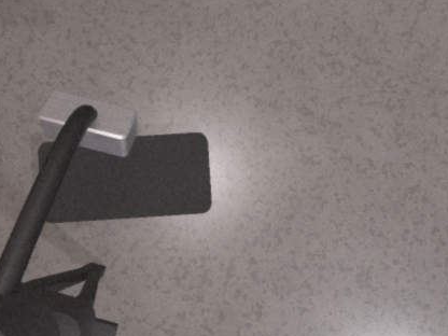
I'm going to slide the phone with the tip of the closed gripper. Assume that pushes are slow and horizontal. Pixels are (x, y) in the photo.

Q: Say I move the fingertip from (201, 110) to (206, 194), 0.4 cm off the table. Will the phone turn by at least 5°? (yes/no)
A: yes

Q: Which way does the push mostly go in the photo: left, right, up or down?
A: down
